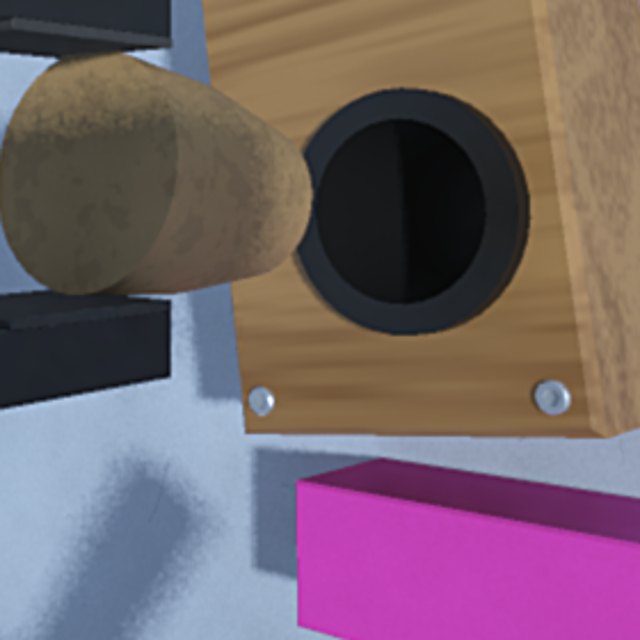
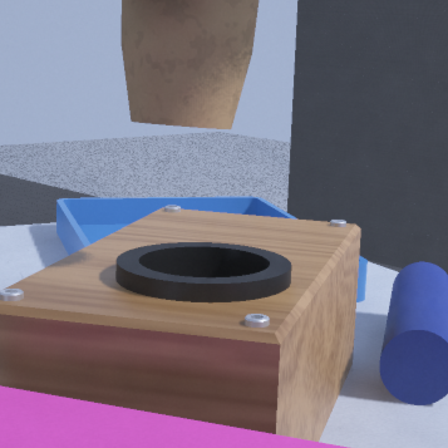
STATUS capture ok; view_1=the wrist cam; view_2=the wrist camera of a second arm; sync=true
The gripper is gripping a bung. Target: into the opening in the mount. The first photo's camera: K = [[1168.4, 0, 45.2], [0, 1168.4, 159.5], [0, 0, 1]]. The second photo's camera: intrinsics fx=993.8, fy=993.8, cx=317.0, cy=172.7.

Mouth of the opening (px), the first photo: (396, 211)
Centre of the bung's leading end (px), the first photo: (244, 200)
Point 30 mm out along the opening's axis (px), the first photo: (275, 208)
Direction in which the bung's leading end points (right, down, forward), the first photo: [0.71, 0.13, 0.69]
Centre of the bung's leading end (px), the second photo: (181, 125)
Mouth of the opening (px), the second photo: (204, 261)
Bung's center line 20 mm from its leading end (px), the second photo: (188, 26)
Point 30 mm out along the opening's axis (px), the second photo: (210, 114)
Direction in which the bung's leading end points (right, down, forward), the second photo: [-0.08, 1.00, 0.06]
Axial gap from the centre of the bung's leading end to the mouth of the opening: 27.1 mm
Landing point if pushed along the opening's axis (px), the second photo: (177, 256)
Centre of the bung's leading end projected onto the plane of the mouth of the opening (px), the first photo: (354, 203)

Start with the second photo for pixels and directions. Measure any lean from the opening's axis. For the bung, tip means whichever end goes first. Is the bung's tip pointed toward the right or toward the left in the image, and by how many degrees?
Toward the left, 2°

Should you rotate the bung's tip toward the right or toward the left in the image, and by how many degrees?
Toward the right, 2°

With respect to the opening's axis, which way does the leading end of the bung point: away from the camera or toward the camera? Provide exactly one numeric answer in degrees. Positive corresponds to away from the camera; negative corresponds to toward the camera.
-5

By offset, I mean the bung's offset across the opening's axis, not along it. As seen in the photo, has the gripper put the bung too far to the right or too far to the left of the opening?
It has put it too far to the left.

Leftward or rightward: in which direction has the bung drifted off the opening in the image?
Leftward

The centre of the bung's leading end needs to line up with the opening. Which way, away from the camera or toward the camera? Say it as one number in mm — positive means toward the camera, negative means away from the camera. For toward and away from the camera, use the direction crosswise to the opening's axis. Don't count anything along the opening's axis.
3.7

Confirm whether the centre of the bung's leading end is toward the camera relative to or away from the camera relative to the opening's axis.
Away

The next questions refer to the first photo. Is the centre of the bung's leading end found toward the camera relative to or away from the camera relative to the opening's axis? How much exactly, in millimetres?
Away, 6.7 mm
